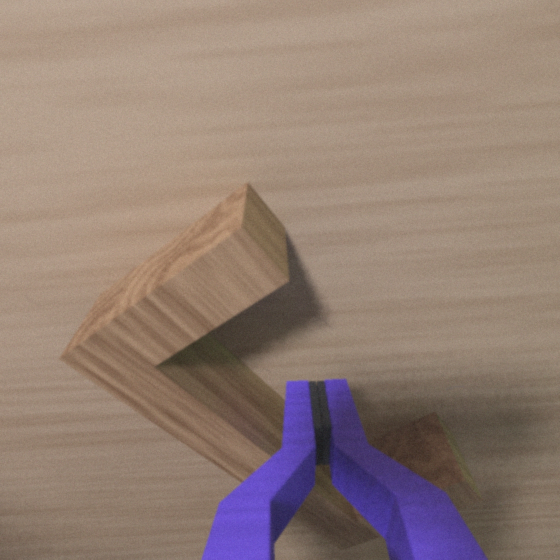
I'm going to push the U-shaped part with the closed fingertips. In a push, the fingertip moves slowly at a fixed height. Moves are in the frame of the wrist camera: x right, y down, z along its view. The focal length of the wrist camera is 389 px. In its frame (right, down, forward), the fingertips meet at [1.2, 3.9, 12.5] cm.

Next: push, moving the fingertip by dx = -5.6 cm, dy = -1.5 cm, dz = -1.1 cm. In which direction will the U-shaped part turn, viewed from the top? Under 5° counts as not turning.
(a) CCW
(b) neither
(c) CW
a
